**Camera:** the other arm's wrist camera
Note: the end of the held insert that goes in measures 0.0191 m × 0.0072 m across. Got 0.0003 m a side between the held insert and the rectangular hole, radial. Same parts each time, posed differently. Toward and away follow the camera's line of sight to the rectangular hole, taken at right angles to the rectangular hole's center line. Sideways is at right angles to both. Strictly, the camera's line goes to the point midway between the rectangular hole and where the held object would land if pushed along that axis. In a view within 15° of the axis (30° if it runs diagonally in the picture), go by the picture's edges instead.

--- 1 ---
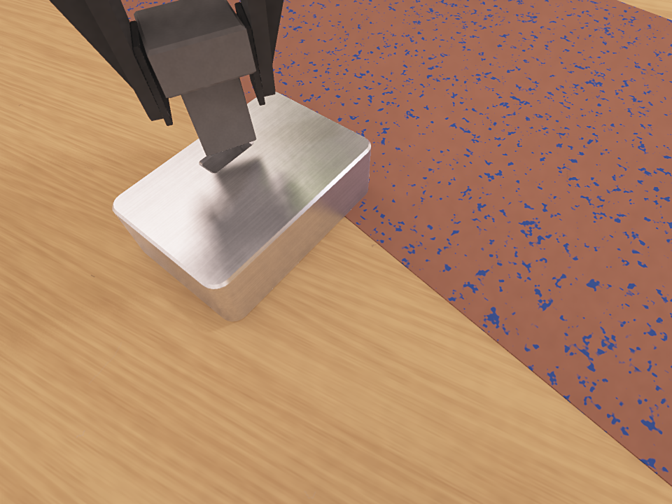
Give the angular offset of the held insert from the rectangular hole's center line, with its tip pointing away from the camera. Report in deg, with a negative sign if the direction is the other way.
-3
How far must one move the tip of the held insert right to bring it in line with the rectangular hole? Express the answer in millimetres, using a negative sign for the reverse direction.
-2.1
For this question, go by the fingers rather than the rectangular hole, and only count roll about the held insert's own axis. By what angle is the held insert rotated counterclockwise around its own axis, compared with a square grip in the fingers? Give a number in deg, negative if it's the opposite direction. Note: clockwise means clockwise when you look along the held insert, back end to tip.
6

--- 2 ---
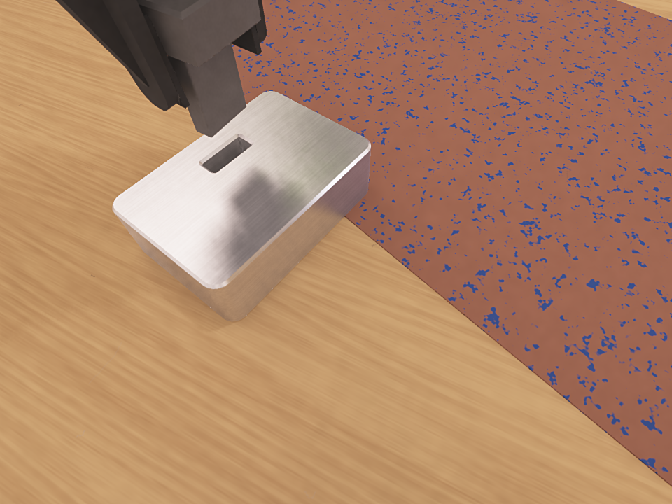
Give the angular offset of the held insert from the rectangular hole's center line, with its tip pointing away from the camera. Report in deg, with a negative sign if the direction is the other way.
0
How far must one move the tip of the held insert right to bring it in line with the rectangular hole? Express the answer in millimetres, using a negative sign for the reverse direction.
-2.1
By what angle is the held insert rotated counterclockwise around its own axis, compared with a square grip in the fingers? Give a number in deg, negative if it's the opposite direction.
7

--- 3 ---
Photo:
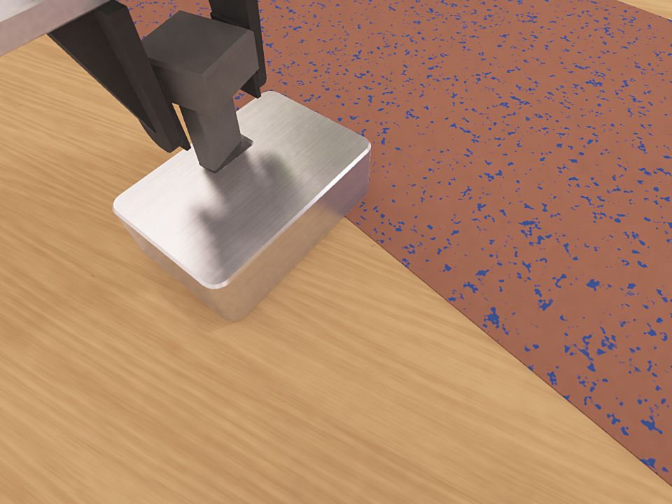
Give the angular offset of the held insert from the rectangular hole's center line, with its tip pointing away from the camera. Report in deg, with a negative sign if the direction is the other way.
1
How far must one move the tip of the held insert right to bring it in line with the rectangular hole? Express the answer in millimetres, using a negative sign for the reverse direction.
1.9
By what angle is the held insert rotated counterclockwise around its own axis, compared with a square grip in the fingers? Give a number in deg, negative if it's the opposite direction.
15

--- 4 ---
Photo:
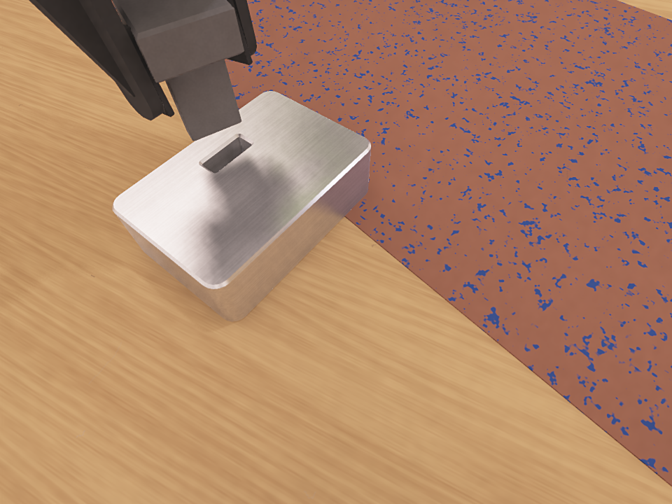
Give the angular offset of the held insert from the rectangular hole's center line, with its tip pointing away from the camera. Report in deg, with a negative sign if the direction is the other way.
0
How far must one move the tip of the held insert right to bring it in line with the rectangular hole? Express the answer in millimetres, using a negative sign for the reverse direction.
1.2
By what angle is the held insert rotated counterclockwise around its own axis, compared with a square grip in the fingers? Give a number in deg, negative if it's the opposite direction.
-20
